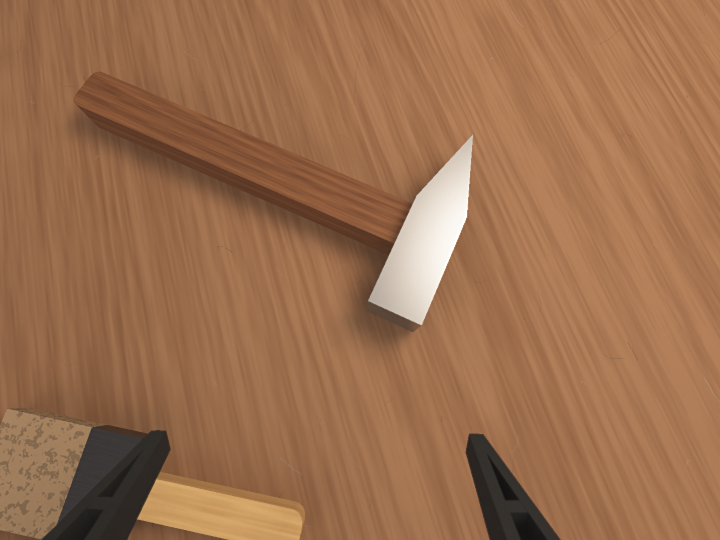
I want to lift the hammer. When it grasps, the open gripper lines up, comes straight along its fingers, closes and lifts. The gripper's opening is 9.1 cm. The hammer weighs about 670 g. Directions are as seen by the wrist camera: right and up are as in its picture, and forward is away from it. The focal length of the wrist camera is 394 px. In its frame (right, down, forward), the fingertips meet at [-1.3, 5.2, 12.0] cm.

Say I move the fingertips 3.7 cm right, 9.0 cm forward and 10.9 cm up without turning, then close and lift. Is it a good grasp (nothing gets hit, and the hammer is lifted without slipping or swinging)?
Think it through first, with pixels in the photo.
Open fingertips: [320, 162] and [491, 165]
Their height above the table: 3.8 cm
Way in: clear.
Between the pads: nothing. They close 0.9 cm short of it.
Answer: No

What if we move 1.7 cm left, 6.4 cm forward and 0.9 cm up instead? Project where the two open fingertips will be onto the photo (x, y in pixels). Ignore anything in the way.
[198, 362] and [393, 364]

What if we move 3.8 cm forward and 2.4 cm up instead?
[214, 337] and [441, 341]

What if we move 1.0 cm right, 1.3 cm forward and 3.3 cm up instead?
[217, 324] and [487, 328]

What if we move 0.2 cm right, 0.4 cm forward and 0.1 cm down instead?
[180, 438] and [469, 441]

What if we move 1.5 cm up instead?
[167, 390] and [467, 394]

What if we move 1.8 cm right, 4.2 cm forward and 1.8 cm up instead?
[261, 352] and [482, 355]

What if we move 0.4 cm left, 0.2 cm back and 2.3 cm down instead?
[153, 517] and [455, 519]
